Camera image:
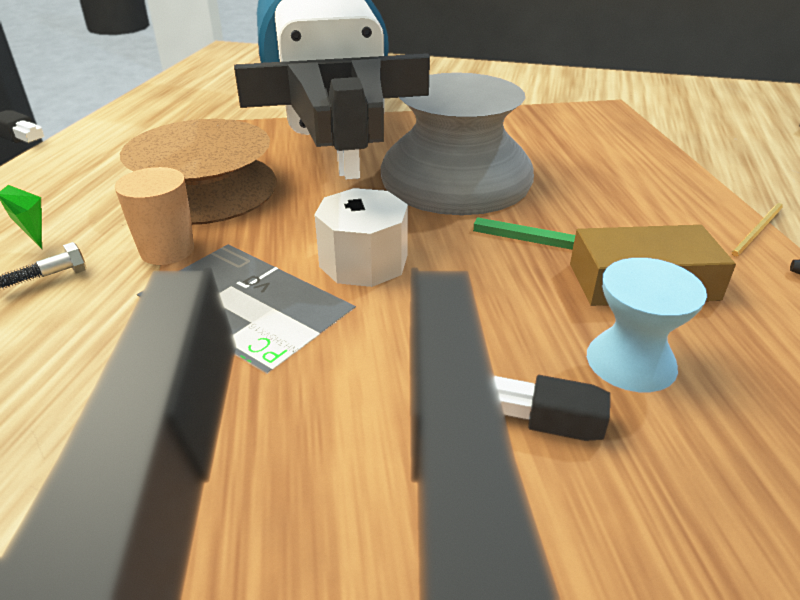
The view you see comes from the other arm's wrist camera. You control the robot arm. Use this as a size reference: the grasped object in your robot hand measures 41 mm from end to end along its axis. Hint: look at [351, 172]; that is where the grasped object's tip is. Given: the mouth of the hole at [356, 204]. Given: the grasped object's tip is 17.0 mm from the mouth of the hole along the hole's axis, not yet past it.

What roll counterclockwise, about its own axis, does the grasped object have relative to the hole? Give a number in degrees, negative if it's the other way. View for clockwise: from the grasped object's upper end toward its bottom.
-2

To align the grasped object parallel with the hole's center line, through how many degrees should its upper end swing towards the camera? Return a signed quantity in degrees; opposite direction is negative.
-2
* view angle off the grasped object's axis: 62 deg
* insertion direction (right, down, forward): [0.00, 0.80, 0.60]
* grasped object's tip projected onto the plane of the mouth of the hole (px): [352, 206]
